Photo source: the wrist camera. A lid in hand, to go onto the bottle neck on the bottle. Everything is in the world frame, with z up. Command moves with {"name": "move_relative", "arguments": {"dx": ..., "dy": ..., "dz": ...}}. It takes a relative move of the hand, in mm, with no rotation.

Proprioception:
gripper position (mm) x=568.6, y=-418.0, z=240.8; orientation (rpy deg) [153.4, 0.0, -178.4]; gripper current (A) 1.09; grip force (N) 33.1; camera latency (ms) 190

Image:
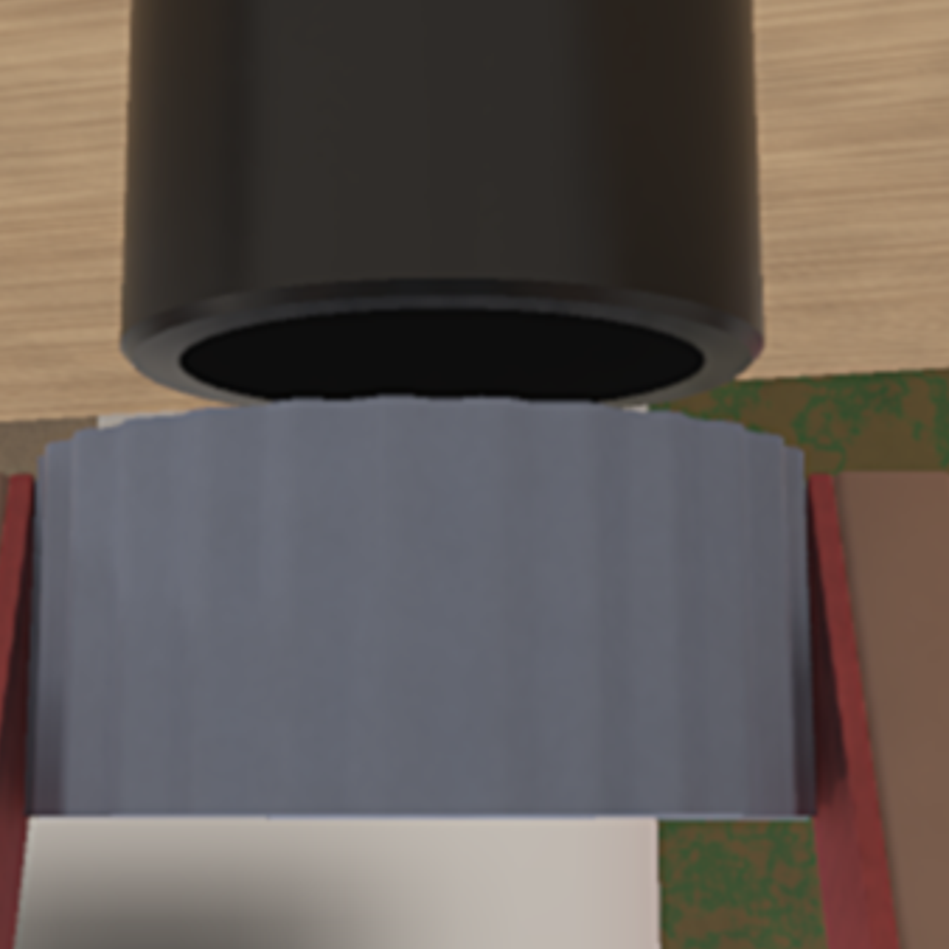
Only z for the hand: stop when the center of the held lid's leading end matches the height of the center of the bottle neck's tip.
{"name": "move_relative", "arguments": {"dx": 0.0, "dy": 0.0, "dz": -5.1}}
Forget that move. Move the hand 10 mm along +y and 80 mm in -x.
{"name": "move_relative", "arguments": {"dx": -80.0, "dy": 10.0, "dz": 0.0}}
